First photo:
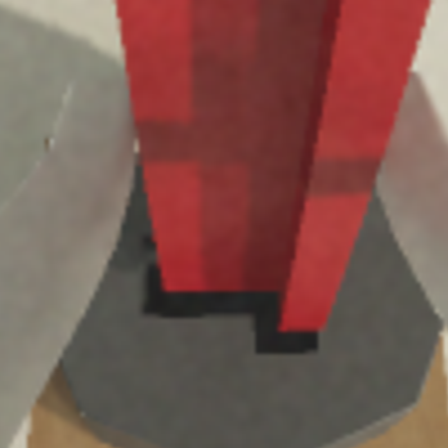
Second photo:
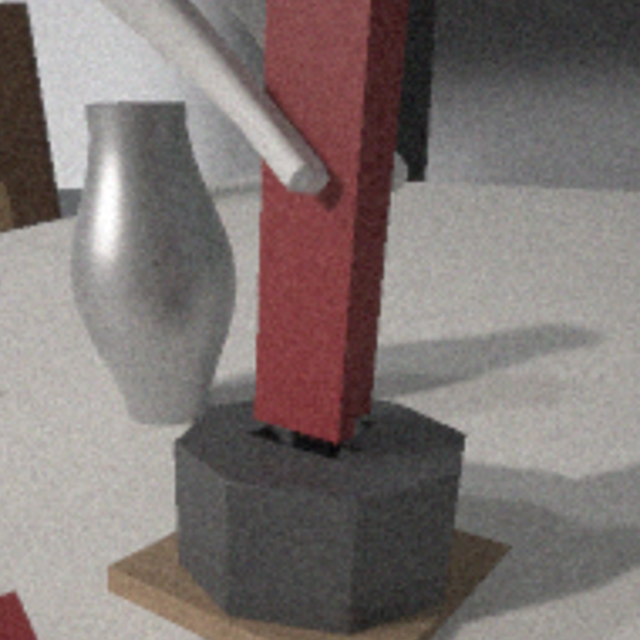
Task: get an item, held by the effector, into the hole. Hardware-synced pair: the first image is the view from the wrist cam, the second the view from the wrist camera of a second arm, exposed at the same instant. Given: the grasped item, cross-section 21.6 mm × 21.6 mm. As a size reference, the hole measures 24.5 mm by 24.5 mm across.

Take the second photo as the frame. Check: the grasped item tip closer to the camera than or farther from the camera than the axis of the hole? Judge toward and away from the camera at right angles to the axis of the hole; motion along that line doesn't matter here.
Closer

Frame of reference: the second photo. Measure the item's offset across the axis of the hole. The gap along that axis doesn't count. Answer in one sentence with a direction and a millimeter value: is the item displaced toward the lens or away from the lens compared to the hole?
It is displaced 2.4 mm toward the lens.

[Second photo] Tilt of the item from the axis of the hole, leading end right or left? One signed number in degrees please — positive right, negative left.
-1

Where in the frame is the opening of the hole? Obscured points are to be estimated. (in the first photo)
[227, 275]

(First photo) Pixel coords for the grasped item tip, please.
[243, 259]

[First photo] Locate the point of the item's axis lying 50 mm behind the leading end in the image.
[250, 116]

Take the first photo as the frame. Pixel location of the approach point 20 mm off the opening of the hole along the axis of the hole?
[232, 233]

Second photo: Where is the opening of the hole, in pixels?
[324, 431]

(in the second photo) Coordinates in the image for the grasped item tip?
[324, 418]

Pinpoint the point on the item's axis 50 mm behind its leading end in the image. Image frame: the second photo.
[341, 166]

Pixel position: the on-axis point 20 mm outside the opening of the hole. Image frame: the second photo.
[329, 342]

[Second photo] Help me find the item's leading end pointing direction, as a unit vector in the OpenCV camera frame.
[-0.04, 0.91, 0.41]

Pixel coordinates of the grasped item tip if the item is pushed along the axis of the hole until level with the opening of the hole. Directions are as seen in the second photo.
[324, 435]

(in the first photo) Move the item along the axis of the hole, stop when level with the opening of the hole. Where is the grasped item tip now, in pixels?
[242, 267]

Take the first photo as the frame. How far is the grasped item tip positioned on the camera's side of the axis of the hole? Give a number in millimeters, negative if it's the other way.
-1.6
